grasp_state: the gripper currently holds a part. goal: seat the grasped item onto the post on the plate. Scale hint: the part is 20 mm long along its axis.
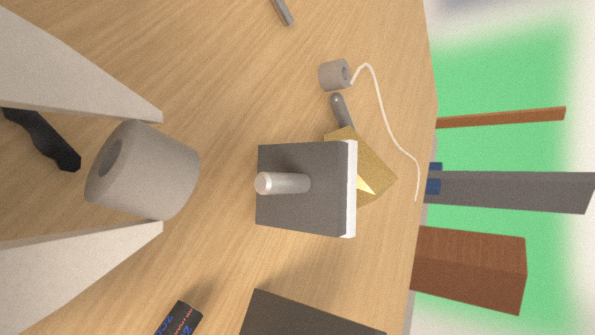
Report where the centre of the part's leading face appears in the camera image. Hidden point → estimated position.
(175, 183)

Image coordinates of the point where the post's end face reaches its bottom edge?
(260, 191)

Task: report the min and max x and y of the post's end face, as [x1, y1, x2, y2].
[254, 174, 266, 191]

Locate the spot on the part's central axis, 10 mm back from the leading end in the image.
(144, 171)

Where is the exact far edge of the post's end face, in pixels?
(254, 183)

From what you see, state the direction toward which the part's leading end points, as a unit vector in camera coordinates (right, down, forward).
[0.57, 0.39, 0.72]

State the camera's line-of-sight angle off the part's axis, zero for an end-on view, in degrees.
63.6

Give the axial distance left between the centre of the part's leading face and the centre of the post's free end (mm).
39.1

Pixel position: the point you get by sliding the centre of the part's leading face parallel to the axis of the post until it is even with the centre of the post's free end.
(259, 183)

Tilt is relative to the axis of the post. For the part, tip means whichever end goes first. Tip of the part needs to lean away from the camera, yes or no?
Yes

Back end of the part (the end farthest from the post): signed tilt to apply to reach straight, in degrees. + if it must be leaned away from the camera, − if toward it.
-2.9°

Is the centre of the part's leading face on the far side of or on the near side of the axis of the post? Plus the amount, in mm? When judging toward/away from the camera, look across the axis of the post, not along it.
0.7 mm to the far side

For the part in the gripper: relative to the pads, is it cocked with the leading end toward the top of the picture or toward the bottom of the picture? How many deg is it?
23.2 deg down
